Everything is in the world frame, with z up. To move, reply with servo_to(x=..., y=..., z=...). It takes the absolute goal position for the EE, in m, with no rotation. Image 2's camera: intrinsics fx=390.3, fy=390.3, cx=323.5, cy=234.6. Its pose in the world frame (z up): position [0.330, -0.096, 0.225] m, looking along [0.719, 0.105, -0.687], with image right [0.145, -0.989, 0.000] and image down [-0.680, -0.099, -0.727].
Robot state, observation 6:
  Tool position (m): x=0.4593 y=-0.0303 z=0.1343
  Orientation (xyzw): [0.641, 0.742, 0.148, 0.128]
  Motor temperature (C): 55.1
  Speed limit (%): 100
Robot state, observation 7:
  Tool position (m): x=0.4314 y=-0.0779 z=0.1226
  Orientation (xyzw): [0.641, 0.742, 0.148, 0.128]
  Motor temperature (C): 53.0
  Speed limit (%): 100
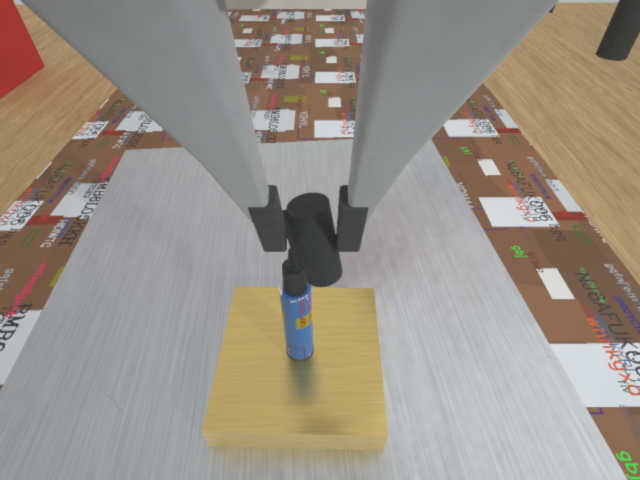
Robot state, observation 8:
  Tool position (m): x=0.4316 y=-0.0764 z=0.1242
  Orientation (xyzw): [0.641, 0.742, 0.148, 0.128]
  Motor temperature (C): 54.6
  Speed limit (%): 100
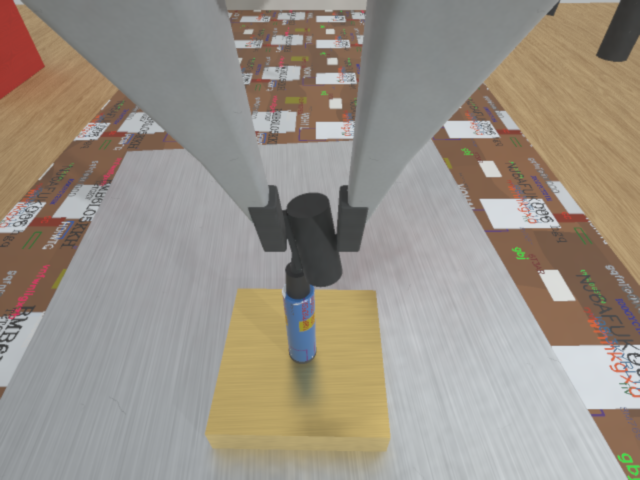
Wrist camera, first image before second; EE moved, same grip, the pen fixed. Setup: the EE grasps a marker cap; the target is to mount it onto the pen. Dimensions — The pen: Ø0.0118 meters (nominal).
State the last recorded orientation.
[0.641, 0.742, 0.148, 0.128]
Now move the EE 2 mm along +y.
servo_to(x=0.4316, y=-0.0744, z=0.1242)
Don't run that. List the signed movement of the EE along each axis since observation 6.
x=-0.0277 y=-0.0461 z=-0.0101
